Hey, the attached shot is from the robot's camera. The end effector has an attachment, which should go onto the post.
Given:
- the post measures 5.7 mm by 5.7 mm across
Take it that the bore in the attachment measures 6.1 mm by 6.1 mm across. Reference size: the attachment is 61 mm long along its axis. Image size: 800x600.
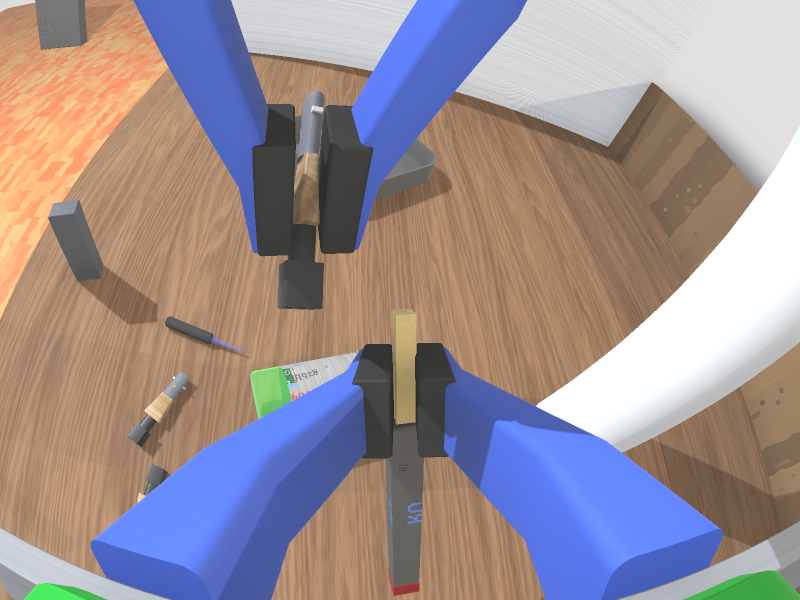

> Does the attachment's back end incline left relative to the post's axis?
no
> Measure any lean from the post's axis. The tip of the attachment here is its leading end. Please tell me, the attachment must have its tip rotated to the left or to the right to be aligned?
To the right.
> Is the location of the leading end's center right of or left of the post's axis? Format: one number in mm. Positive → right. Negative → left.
-27.8
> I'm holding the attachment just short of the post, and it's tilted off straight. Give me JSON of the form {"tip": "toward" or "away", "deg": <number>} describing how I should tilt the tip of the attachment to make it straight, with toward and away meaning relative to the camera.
{"tip": "away", "deg": 17}
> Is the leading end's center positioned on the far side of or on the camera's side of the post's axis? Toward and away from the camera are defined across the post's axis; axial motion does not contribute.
camera's side
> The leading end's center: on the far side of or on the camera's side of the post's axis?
camera's side
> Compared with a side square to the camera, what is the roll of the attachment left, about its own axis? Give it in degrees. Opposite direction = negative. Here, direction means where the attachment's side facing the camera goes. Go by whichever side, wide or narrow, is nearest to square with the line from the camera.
-13
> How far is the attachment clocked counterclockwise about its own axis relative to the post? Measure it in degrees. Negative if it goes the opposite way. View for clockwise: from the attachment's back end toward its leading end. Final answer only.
+15
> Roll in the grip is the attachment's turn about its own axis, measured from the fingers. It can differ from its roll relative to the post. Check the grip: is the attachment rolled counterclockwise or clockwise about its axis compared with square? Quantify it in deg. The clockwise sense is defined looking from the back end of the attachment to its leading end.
counterclockwise, 11 degrees
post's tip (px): [403, 311]
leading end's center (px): [299, 308]
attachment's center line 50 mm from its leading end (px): [310, 132]
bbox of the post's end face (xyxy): [391, 308, 416, 314]
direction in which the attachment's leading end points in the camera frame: [-0.02, 1.00, -0.06]
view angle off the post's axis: 75 degrees
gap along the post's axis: 2.6 mm
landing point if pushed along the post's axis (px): [299, 318]
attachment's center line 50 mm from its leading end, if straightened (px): [294, 114]
